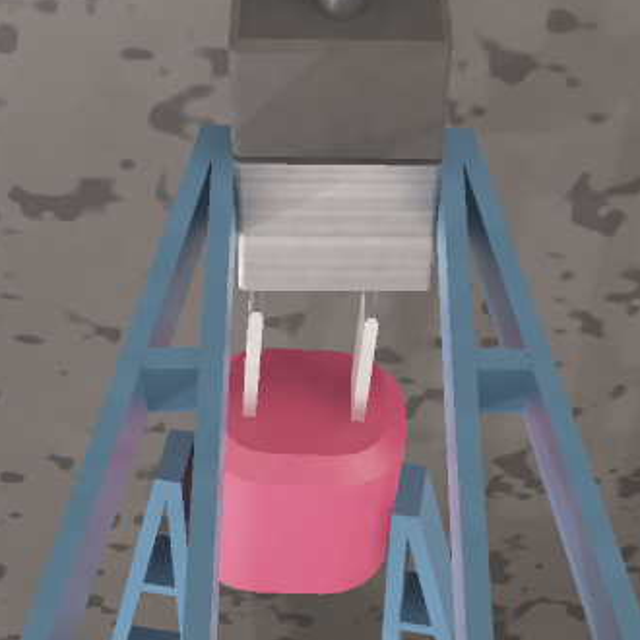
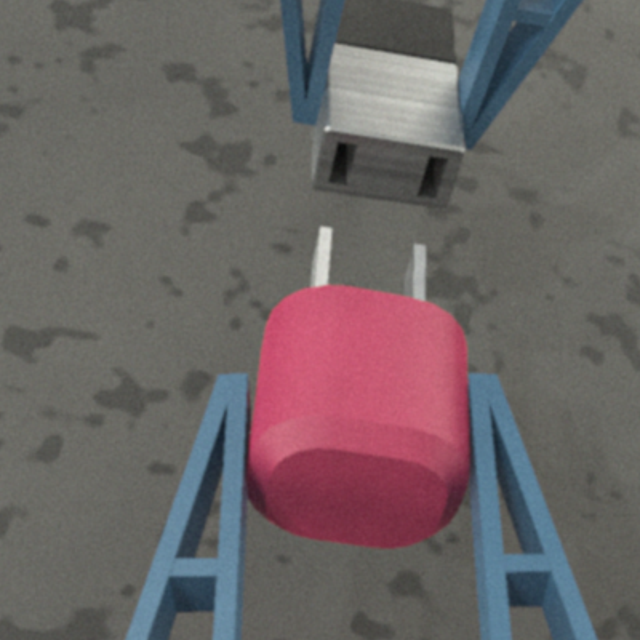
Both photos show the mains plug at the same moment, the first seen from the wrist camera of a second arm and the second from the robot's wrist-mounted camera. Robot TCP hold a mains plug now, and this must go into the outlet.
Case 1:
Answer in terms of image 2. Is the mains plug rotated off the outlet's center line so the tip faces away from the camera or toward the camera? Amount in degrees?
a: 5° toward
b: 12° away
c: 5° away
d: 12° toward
c
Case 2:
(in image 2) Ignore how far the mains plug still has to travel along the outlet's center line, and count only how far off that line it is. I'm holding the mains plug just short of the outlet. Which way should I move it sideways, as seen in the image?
Right.
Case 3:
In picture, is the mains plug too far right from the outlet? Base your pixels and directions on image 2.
No
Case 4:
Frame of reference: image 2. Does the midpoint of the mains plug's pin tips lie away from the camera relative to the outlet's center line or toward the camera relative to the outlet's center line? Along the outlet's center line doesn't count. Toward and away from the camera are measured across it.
Away
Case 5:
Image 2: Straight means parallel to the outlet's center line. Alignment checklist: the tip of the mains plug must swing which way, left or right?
left
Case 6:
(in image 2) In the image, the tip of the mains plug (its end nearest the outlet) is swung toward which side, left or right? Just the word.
right
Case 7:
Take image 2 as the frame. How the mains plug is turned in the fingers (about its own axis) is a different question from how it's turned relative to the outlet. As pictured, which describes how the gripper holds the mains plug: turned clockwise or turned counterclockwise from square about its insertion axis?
It's held turned clockwise from square.
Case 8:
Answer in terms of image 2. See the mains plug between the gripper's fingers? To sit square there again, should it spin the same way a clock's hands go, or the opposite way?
It should spin the opposite way to a clock's hands, by 10°.
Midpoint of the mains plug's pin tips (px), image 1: x=314, y=297
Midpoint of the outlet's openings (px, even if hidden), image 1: x=335, y=251
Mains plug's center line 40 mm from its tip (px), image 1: x=291, y=519
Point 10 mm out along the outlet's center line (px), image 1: x=333, y=313
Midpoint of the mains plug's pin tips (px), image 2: x=368, y=252
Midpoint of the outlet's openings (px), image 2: x=387, y=170
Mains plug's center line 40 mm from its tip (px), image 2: x=357, y=479
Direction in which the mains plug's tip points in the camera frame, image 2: [-0.01, -0.75, 0.66]
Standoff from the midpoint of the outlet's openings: 12.1 mm
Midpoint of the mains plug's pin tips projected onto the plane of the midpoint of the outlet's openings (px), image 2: x=367, y=190
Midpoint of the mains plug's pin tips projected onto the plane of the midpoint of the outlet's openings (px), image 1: x=315, y=222
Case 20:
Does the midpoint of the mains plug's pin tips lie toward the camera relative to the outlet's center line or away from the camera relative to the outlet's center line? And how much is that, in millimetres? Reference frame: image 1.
Away, 4.1 mm
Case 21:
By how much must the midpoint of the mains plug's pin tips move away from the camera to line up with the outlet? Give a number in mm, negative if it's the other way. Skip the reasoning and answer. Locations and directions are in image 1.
-4.1
